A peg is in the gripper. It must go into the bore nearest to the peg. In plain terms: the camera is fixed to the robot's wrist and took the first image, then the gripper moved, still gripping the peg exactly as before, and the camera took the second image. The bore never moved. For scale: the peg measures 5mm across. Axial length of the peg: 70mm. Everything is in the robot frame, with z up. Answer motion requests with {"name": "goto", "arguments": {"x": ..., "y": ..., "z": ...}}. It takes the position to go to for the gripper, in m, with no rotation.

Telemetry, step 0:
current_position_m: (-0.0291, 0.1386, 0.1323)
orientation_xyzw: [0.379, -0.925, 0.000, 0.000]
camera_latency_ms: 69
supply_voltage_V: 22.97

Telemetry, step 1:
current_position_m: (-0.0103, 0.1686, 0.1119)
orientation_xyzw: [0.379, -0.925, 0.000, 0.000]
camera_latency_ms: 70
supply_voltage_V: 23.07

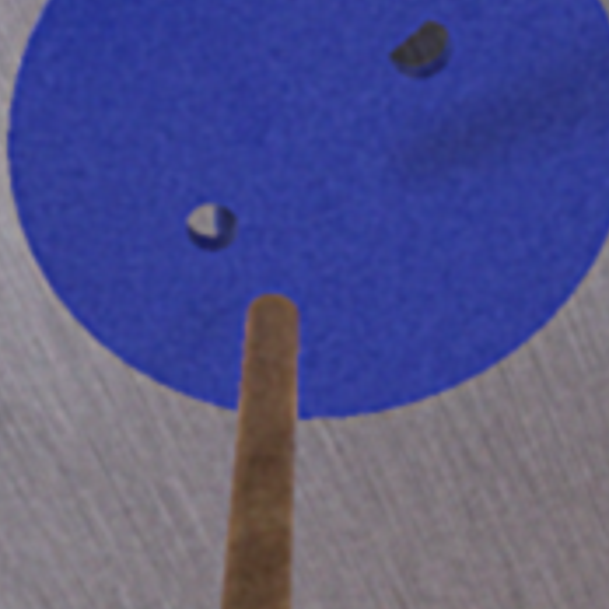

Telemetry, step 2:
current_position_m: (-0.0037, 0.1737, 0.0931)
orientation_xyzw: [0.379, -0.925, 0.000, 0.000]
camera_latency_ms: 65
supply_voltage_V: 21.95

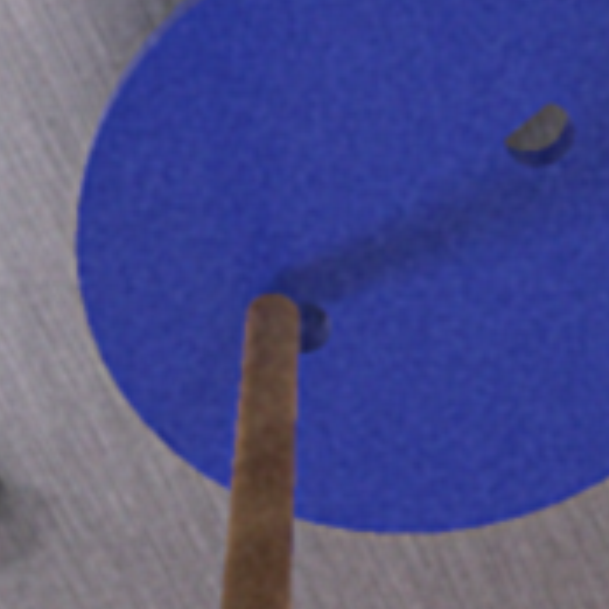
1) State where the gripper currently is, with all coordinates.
(-0.0037, 0.1737, 0.0931)

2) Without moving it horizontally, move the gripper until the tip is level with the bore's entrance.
{"name": "goto", "arguments": {"x": -0.0037, "y": 0.1737, "z": 0.0906}}

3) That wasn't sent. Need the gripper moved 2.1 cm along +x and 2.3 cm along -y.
{"name": "goto", "arguments": {"x": 0.0173, "y": 0.1507, "z": 0.0931}}
